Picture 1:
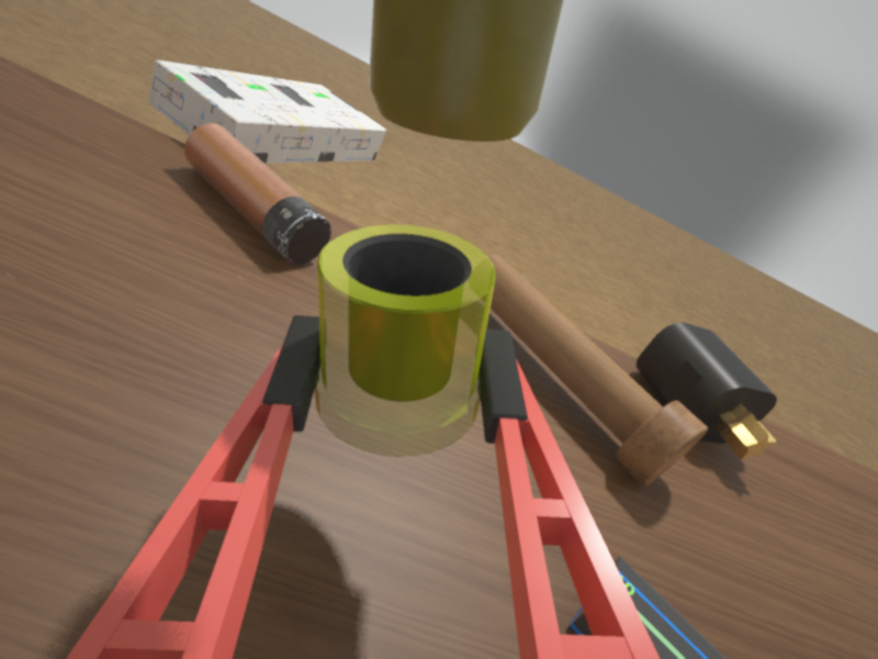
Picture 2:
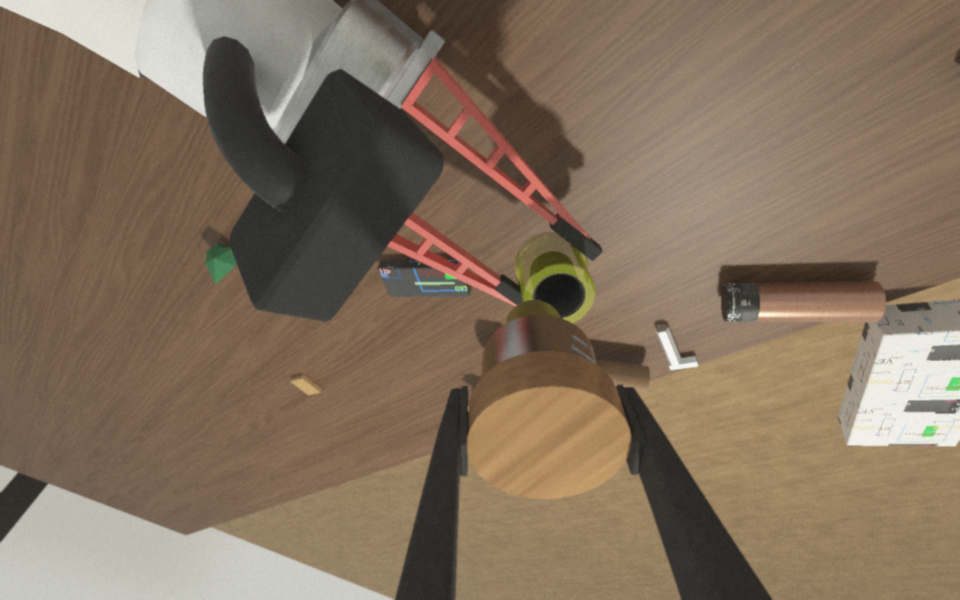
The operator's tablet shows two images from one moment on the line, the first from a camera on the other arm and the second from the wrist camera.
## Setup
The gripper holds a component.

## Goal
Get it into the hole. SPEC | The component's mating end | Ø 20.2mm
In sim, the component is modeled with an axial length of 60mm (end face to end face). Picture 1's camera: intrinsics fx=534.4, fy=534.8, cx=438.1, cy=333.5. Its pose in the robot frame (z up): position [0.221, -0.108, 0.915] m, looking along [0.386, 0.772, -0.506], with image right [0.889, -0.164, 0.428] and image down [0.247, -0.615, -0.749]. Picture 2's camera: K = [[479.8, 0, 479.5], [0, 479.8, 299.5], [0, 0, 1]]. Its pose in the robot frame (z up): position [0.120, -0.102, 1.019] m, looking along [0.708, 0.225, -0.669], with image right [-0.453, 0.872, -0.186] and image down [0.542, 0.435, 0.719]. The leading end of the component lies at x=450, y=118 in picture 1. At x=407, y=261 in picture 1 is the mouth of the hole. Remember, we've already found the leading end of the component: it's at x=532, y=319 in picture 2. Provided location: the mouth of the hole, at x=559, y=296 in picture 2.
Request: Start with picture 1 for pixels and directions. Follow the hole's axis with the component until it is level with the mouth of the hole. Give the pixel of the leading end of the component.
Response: x=430, y=312

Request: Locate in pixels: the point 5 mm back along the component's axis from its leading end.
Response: x=457, y=73

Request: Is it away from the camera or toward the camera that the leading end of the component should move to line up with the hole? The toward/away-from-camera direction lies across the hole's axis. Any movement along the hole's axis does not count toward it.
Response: away

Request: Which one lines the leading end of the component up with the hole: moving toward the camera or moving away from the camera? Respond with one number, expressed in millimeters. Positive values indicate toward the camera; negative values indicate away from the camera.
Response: -15.4

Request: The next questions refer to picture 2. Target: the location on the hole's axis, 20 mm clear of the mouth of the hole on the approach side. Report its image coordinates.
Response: x=566, y=321

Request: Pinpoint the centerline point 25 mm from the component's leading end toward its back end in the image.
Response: x=537, y=363

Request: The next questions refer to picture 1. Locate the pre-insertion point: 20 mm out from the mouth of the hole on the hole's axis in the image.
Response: x=416, y=146

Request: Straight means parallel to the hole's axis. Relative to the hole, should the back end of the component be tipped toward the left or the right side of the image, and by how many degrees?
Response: Toward the left side, 2.3 degrees

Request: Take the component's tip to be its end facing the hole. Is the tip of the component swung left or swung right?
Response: It's swung left.

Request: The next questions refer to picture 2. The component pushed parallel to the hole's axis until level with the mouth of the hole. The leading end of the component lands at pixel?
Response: x=525, y=283

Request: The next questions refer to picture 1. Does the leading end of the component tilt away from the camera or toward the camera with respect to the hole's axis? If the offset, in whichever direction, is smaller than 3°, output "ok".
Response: ok

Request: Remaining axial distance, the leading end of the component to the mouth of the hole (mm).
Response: 28.5 mm

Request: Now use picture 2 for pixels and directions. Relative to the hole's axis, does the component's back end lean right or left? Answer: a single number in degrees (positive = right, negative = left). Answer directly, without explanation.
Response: -2.0

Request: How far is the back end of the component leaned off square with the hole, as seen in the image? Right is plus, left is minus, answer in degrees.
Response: -2.0°
